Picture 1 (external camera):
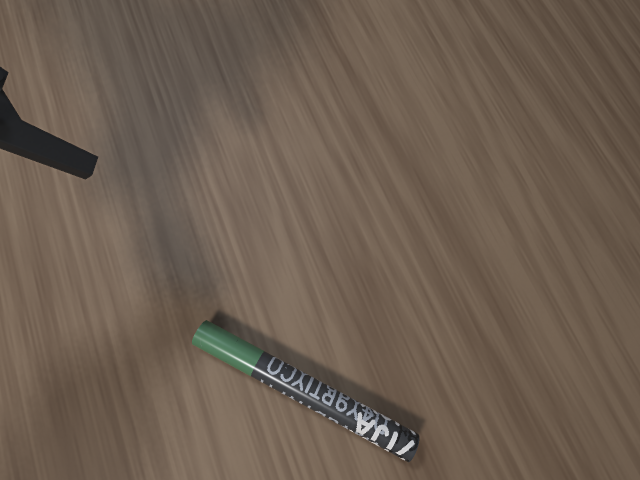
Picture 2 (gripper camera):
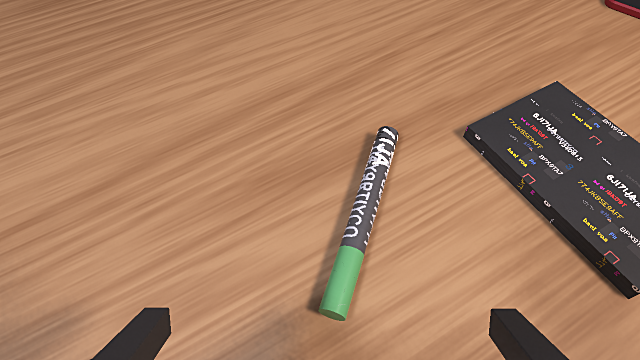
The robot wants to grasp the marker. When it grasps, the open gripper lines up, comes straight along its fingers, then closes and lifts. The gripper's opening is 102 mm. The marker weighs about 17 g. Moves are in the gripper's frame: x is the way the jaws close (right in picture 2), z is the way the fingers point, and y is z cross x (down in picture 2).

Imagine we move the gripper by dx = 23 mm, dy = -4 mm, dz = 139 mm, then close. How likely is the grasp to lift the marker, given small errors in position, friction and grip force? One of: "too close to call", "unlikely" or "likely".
too close to call

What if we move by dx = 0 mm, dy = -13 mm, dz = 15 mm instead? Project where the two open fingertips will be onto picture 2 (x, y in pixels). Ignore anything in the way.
(184, 262) and (475, 263)

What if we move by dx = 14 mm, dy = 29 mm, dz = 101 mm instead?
(265, 272) and (441, 273)
